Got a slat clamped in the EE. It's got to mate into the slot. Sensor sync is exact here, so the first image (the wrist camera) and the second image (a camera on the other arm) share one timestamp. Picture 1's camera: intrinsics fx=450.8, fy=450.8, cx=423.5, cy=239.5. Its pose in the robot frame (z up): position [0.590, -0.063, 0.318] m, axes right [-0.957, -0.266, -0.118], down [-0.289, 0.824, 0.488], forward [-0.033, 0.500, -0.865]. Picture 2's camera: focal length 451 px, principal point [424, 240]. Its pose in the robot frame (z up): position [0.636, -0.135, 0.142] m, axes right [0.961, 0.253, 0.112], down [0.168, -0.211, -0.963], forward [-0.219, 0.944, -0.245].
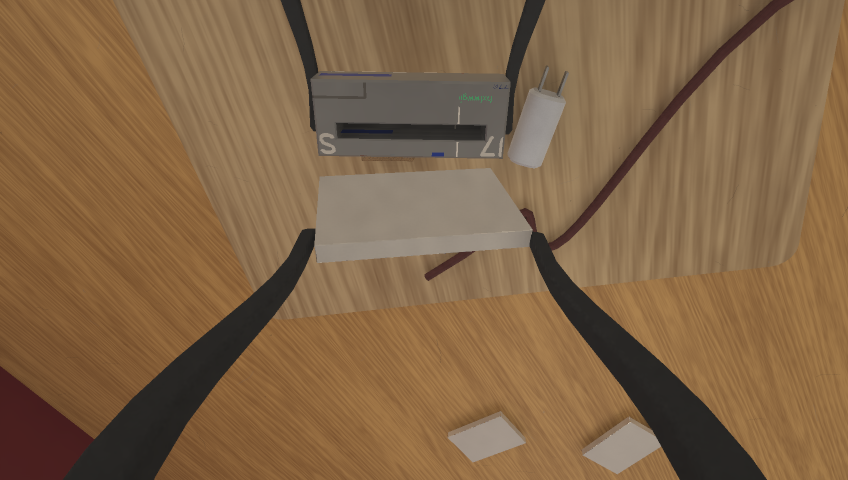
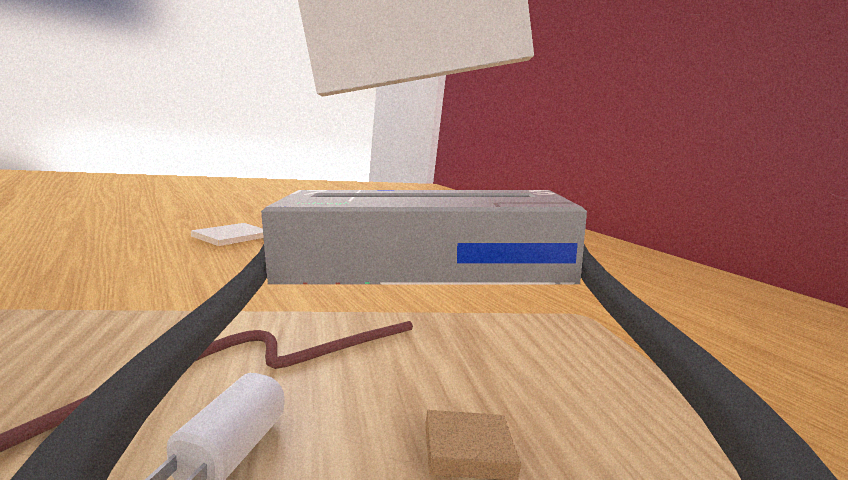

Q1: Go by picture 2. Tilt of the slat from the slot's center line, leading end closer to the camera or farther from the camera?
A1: closer
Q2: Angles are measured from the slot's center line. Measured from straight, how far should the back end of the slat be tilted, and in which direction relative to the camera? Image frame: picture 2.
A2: 3.6°, toward the camera
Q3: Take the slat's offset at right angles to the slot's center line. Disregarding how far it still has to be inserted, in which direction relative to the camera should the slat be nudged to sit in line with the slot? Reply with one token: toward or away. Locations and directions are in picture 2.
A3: toward
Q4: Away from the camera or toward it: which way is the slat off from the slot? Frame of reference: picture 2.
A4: away
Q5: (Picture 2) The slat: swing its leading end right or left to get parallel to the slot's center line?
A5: left
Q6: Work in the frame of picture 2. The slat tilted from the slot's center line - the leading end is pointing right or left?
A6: right
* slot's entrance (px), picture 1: [411, 132]
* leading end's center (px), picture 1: [407, 179]
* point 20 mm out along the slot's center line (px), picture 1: [409, 146]
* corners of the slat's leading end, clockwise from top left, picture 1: [319, 176], [490, 167], [488, 182], [321, 191]
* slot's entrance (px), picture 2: [423, 195]
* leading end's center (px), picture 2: [424, 77]
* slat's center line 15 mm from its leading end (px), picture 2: [416, 25]
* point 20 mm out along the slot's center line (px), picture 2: [423, 128]
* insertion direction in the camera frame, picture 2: [0.00, 0.97, 0.25]
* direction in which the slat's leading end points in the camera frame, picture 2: [0.16, 0.97, 0.18]
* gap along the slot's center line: 35.1 mm
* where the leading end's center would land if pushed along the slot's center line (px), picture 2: [424, 191]
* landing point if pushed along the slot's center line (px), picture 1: [410, 150]
